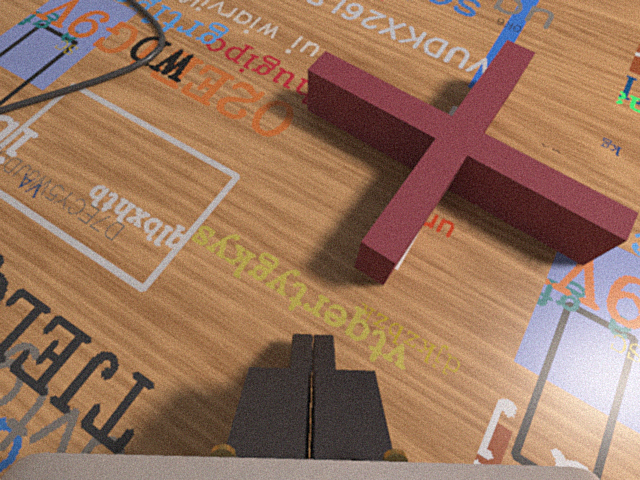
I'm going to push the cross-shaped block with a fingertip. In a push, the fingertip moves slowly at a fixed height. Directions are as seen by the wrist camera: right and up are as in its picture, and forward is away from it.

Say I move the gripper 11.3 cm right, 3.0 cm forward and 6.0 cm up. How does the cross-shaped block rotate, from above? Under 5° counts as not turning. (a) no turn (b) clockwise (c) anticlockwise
c

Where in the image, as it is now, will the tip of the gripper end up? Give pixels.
(567, 194)

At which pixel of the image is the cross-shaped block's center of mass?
(449, 154)
